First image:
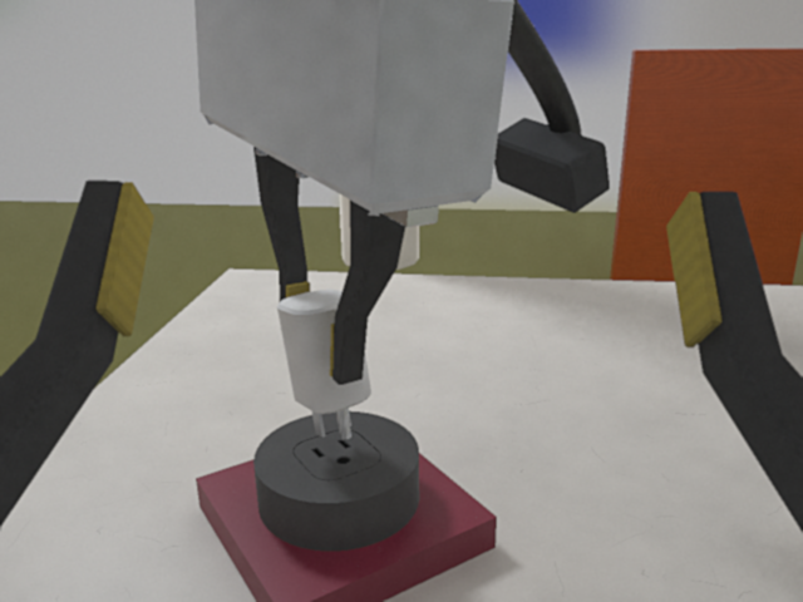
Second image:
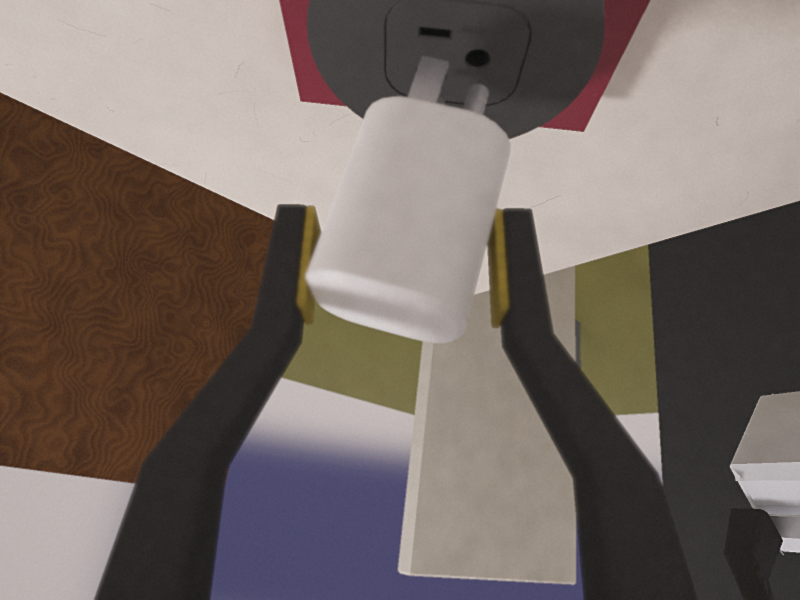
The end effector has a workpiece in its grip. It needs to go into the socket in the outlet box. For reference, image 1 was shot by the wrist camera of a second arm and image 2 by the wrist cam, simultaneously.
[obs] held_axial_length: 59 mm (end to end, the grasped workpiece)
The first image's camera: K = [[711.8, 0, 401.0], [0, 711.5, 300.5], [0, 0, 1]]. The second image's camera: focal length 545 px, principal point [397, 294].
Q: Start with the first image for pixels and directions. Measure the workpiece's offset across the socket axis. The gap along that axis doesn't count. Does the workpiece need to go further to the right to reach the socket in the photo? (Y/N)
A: N

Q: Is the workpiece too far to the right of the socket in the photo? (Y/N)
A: Y

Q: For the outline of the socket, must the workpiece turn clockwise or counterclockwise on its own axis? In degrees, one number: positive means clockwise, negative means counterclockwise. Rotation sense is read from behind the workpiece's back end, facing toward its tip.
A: 1

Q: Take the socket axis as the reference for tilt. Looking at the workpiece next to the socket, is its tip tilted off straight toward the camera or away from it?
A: Its tip is tilted off toward the camera.

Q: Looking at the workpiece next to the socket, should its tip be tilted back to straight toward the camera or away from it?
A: Its tip should be tilted back away from the camera.

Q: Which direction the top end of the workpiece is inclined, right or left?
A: It is inclined to the left.
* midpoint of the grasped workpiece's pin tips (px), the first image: [339, 434]
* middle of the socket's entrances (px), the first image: [336, 453]
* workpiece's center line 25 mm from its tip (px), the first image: [329, 379]
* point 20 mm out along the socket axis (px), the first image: [334, 412]
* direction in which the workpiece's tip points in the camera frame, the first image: [0.14, 0.96, 0.25]
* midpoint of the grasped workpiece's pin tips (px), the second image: [455, 84]
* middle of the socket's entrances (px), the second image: [453, 57]
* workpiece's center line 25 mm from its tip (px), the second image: [428, 171]
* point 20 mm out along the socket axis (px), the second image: [446, 121]
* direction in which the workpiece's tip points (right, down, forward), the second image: [0.28, -0.90, 0.32]
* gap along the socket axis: 10 mm
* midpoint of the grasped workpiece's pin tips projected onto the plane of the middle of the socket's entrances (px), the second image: [458, 53]
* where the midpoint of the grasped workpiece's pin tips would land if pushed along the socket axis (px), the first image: [340, 453]

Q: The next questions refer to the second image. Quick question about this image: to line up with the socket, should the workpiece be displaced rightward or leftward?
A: It should be displaced leftward.

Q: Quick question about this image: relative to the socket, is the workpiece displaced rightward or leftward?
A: It's displaced rightward.
